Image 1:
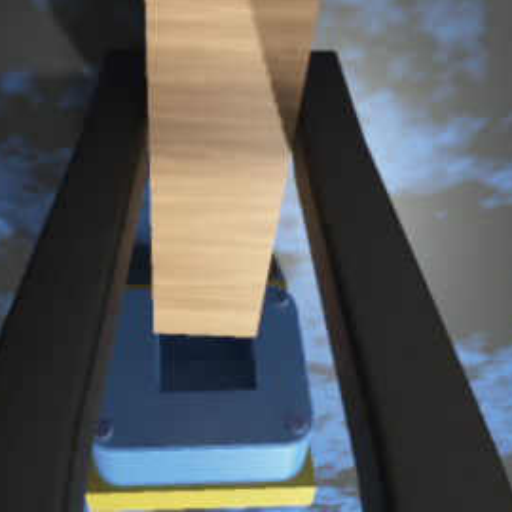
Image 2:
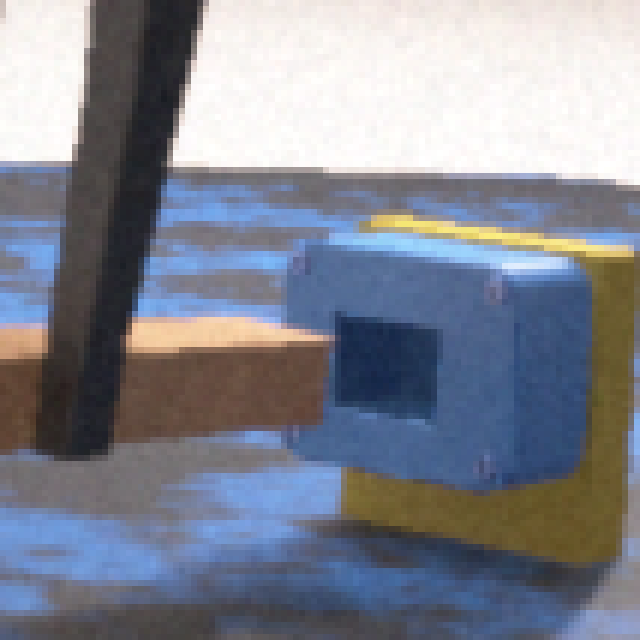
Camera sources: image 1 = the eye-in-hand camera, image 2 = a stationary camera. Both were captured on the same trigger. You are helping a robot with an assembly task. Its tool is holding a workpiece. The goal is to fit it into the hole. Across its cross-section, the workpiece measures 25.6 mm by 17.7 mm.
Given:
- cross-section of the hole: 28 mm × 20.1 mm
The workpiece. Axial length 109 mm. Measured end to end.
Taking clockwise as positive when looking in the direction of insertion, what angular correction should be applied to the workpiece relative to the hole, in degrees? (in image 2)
-3°

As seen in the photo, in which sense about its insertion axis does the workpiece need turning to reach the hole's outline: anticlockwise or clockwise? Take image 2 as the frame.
anticlockwise

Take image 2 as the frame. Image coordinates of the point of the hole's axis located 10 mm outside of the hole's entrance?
[354, 372]

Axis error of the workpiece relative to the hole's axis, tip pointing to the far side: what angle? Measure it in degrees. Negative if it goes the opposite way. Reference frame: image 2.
-1

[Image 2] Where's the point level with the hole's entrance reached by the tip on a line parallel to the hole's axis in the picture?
[385, 358]

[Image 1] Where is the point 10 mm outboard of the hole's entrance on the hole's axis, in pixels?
[205, 339]

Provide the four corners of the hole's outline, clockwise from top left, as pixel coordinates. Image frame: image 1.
[158, 324], [249, 321], [256, 388], [158, 391]

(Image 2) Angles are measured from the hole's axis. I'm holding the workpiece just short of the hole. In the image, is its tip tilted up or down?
Down

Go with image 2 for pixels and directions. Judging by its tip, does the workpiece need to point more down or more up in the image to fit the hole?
up

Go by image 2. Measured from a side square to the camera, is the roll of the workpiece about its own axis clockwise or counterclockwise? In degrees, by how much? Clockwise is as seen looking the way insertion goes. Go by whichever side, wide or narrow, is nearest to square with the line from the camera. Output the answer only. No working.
14° clockwise

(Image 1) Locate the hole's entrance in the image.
[205, 355]

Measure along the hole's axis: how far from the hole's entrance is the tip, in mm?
33.9 mm

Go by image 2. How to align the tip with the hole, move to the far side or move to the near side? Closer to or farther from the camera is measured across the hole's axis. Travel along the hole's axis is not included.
far side

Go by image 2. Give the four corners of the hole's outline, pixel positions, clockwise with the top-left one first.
[335, 314], [438, 330], [432, 425], [329, 406]

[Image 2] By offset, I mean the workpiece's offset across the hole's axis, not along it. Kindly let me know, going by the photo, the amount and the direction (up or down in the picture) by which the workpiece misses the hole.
Up, 2.2 mm

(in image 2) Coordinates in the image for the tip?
[283, 370]

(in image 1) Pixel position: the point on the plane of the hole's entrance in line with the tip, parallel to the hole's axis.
[204, 363]

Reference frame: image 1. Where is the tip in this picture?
[205, 303]

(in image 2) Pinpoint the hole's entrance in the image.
[383, 369]

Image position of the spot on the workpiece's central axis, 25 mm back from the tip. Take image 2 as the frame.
[198, 375]

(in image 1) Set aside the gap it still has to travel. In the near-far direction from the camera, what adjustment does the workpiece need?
Move it farther from the camera.

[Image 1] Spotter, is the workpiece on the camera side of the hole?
Yes
